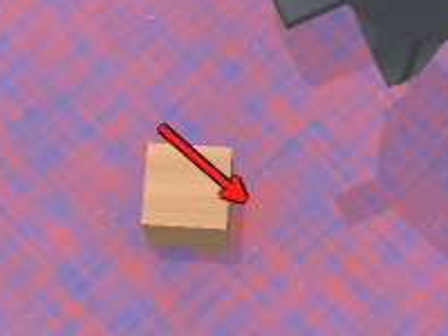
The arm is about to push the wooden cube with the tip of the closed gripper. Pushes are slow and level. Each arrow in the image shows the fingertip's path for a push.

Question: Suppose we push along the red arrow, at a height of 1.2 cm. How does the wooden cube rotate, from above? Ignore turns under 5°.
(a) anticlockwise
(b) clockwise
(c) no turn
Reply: b
